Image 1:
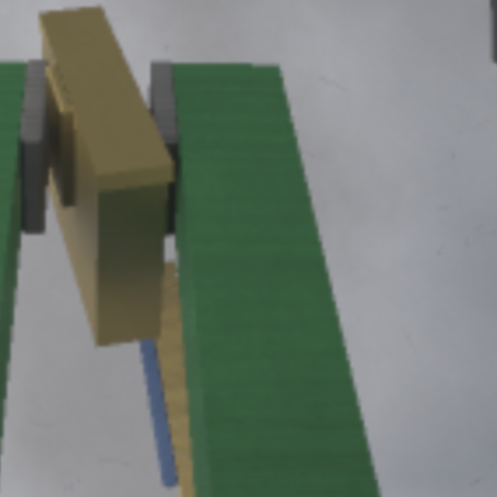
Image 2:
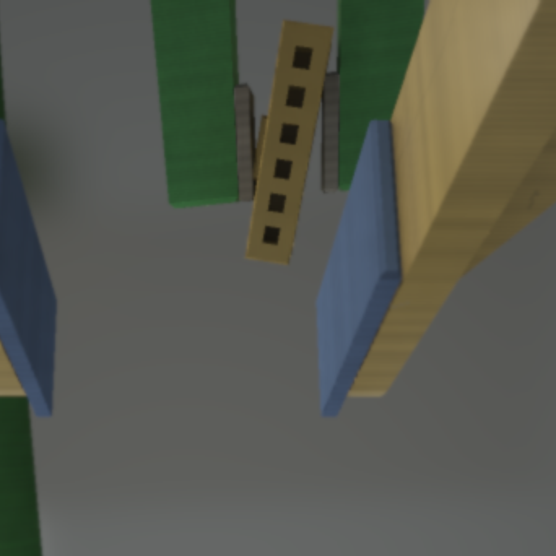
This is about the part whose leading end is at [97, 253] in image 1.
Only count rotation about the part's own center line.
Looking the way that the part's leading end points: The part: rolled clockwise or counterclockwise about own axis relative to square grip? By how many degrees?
counterclockwise, 13°

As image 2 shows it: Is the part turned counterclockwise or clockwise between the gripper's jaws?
clockwise

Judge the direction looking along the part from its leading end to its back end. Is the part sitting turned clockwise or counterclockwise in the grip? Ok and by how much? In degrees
clockwise, 13°
